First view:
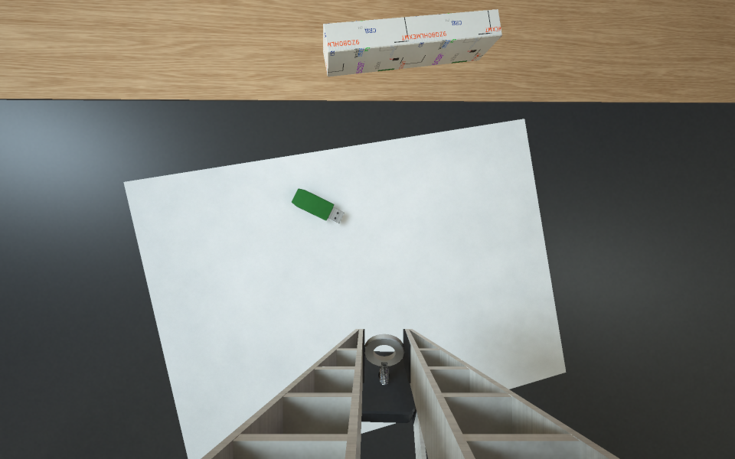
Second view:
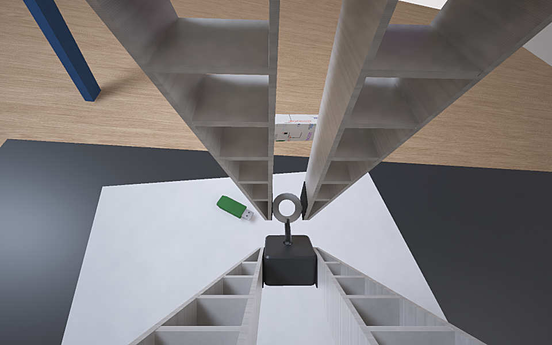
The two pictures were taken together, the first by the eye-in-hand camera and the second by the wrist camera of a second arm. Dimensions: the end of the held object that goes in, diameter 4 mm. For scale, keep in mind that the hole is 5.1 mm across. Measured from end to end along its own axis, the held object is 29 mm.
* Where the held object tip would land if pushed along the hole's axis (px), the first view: [384, 382]
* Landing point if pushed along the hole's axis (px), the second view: [288, 245]
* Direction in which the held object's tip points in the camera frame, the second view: [0.03, 0.98, -0.19]
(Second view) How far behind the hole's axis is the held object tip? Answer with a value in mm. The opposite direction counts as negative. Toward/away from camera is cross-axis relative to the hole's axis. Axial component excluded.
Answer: -3.4
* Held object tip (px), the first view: [384, 381]
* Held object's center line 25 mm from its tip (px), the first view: [384, 343]
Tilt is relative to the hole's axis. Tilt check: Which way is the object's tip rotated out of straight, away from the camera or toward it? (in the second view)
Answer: The tip is rotated 18° toward the camera.
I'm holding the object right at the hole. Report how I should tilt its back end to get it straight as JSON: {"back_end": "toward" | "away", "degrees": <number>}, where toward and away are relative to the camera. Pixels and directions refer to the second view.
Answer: {"back_end": "toward", "degrees": 18}
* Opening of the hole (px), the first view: [383, 374]
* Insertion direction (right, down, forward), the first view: [0.01, 0.72, 0.70]
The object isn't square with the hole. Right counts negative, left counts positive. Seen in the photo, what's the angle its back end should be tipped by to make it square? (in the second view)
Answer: -3°
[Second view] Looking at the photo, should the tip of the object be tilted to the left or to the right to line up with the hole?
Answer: To the left.
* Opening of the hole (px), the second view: [287, 242]
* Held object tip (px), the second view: [288, 243]
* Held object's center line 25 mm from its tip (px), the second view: [286, 199]
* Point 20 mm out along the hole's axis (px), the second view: [288, 209]
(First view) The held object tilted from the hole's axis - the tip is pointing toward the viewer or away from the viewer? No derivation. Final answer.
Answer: Toward
